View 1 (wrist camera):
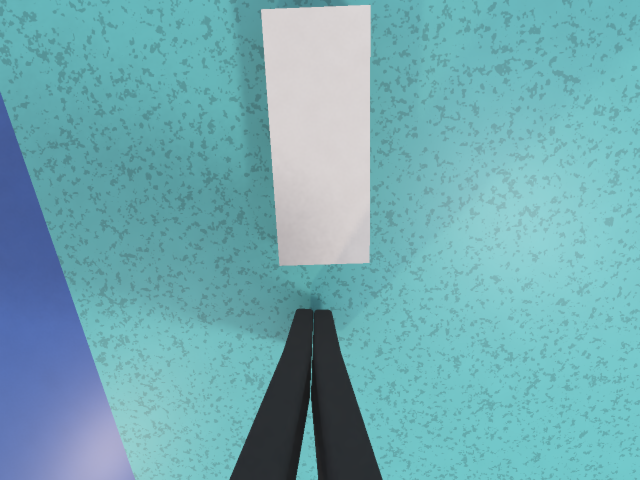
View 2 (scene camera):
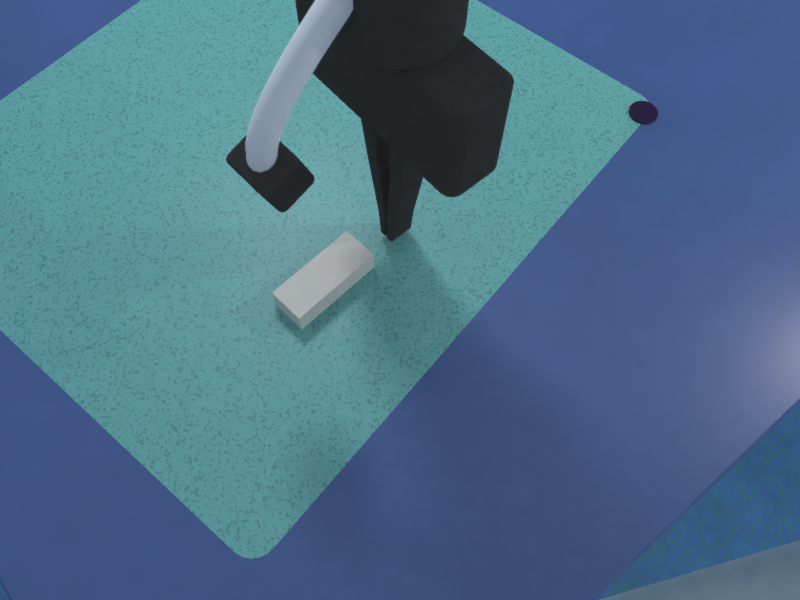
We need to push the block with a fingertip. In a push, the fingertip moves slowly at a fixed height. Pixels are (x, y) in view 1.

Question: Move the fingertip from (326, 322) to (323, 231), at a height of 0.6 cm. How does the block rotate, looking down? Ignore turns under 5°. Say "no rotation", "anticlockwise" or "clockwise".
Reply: no rotation
